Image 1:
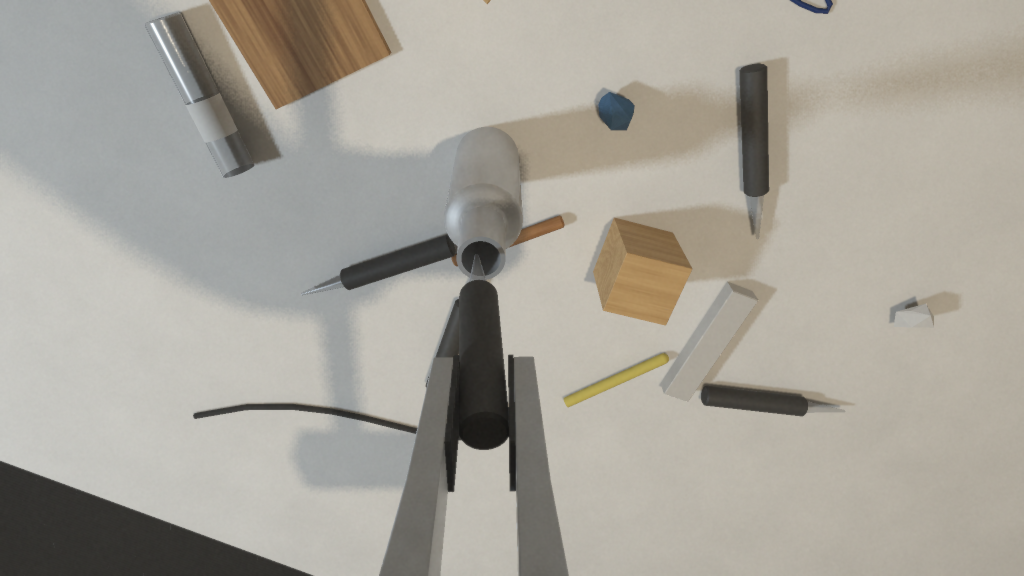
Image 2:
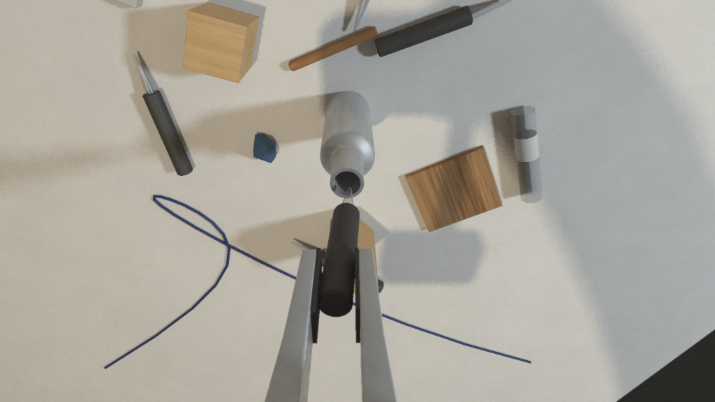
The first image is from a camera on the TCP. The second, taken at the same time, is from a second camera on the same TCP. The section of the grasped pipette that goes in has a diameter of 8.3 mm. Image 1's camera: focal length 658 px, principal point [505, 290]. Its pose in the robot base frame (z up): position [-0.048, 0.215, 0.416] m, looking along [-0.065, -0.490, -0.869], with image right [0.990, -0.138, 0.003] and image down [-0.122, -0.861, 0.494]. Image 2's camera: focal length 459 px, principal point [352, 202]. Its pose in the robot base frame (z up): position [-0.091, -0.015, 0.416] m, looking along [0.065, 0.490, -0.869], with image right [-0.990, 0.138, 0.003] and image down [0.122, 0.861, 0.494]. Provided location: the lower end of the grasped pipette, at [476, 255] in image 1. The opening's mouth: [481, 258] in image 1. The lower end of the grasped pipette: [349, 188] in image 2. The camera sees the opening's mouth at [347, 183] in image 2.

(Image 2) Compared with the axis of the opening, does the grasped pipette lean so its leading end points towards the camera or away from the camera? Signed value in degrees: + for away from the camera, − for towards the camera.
+1

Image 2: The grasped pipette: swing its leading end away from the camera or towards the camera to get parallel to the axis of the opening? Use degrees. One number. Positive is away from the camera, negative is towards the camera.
-1

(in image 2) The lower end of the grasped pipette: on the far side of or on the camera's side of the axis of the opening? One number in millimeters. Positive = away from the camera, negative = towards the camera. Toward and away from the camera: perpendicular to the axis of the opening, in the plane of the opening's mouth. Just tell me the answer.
+2.0

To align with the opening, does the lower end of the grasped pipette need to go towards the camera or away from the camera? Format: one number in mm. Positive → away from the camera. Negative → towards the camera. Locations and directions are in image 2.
-2.0
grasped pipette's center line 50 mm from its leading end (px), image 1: [480, 328]
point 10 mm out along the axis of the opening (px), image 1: [480, 270]
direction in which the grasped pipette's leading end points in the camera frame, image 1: [-0.06, -0.51, 0.86]
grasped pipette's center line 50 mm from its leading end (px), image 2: [343, 235]
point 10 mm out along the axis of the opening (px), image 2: [346, 191]
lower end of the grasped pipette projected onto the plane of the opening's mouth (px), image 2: [349, 186]
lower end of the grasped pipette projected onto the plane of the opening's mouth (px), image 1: [476, 254]

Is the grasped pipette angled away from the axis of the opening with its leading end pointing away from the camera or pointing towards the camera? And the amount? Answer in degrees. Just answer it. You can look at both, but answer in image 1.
towards, 1°

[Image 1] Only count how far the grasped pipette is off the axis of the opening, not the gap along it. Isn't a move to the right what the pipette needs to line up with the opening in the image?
Yes

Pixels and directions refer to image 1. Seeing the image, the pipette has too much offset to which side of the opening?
The left
